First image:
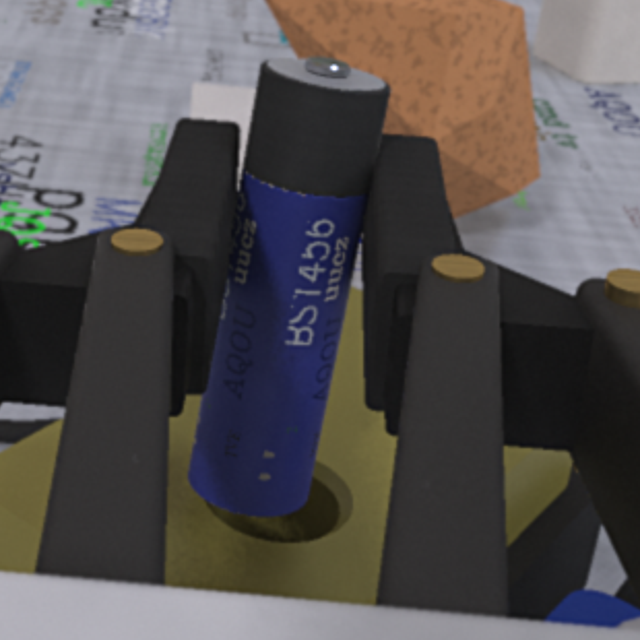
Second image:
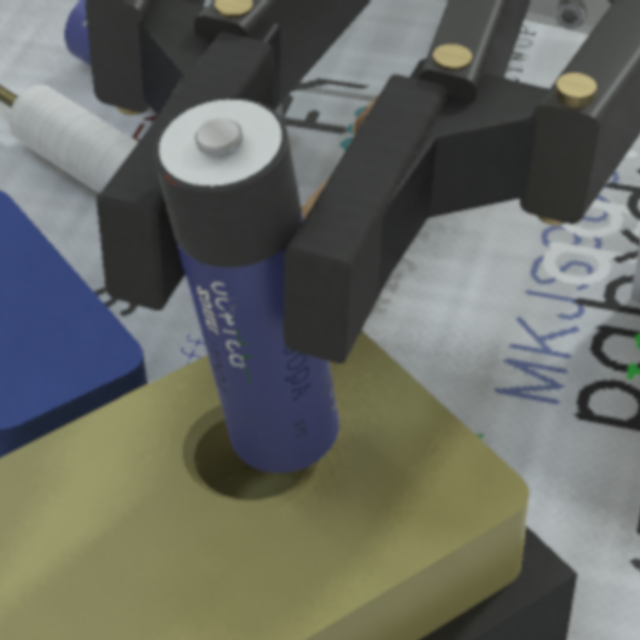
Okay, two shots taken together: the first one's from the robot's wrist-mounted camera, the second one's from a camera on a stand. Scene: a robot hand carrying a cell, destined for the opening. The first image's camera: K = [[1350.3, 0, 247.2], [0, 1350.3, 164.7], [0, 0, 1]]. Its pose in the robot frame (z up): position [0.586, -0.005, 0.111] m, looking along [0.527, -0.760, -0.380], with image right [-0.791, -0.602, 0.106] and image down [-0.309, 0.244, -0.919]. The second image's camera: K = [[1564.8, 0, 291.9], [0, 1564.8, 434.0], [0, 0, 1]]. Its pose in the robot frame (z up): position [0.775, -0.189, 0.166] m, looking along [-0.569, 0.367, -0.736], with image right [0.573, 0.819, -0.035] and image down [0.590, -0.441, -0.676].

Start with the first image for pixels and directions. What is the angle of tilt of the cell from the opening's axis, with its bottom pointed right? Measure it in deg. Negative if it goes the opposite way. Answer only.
-3
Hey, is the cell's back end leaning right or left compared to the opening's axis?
right
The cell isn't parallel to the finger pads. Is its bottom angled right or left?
left
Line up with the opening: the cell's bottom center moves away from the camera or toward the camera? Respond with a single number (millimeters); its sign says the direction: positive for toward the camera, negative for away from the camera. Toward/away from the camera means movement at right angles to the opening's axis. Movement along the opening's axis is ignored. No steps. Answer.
-3
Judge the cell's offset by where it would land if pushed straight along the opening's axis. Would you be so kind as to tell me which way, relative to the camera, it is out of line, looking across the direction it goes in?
Toward the camera
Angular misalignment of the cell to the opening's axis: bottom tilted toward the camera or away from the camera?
toward
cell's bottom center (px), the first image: [247, 486]
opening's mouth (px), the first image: [277, 493]
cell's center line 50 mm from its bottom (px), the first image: [326, 73]
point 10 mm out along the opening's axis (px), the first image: [287, 422]
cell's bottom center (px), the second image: [285, 429]
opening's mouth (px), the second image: [251, 448]
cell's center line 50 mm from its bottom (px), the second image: [220, 141]
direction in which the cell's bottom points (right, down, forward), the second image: [0.13, 0.60, 0.79]
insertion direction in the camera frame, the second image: [0.03, 0.68, 0.74]
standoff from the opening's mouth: 2 mm
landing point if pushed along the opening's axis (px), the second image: [285, 441]
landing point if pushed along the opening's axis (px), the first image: [245, 502]
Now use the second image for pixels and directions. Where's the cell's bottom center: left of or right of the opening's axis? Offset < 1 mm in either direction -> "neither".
right
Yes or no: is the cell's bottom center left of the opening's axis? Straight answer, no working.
no
